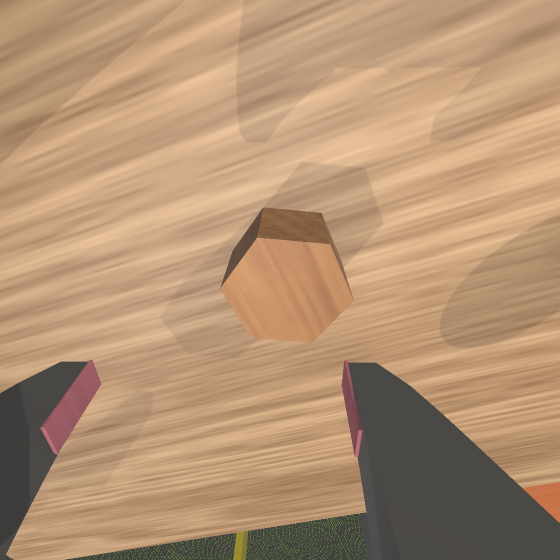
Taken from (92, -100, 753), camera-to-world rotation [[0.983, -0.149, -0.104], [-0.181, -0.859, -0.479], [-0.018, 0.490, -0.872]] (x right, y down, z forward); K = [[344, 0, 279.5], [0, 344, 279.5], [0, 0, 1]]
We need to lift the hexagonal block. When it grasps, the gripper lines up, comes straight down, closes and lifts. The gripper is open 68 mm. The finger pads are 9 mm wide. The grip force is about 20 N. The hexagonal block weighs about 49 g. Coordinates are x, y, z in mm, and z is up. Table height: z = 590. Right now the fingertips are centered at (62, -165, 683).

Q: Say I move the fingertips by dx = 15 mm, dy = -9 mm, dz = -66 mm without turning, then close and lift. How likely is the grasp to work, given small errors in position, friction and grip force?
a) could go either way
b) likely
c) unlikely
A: b

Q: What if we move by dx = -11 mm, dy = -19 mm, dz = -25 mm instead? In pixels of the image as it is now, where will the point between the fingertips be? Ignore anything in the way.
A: (215, 365)

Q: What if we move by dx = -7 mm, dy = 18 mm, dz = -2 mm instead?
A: (173, 317)

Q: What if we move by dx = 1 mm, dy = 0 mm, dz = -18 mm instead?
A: (232, 331)

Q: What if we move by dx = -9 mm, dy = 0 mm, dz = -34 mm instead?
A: (211, 307)

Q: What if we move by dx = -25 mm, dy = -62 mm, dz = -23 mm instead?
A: (209, 447)

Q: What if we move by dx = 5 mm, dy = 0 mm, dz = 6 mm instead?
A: (233, 387)

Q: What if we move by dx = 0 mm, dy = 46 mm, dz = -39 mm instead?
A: (201, 174)
